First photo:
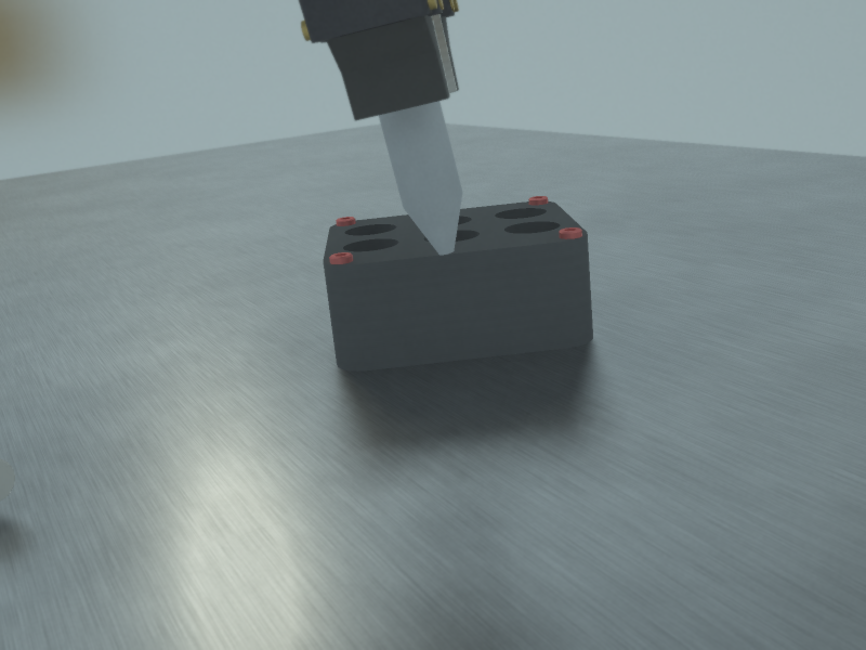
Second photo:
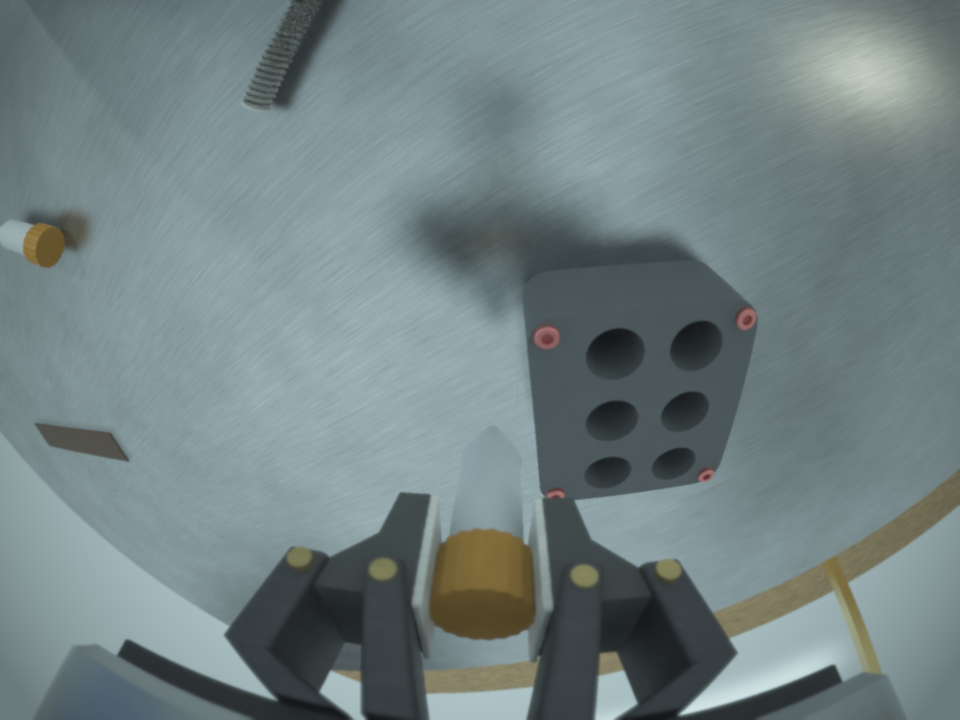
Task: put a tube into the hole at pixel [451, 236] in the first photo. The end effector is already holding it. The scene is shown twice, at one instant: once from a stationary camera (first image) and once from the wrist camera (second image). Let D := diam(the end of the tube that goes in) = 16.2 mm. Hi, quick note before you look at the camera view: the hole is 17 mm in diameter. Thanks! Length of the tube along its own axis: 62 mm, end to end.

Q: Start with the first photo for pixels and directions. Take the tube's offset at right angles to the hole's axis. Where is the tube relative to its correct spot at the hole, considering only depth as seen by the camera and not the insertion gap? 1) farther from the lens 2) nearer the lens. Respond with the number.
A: 2
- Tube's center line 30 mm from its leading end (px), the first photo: (418, 142)
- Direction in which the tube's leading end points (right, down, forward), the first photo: [0.25, 0.93, 0.27]
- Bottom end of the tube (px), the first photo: (446, 252)

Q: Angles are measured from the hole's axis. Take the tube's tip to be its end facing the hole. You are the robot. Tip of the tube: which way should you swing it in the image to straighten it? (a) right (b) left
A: b

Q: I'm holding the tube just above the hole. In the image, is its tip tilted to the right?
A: Yes
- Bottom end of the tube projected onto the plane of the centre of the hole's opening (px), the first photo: (447, 264)
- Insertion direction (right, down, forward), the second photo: [0.05, -0.55, 0.83]
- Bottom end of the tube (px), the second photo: (492, 431)
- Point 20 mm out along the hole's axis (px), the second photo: (625, 469)
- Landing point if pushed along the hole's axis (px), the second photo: (492, 423)
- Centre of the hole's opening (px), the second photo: (612, 421)
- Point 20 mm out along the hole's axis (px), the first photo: (445, 170)

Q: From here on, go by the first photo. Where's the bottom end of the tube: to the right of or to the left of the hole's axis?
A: Left
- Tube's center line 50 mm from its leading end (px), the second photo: (484, 567)

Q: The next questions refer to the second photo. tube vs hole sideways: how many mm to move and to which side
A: 36.5 mm, right
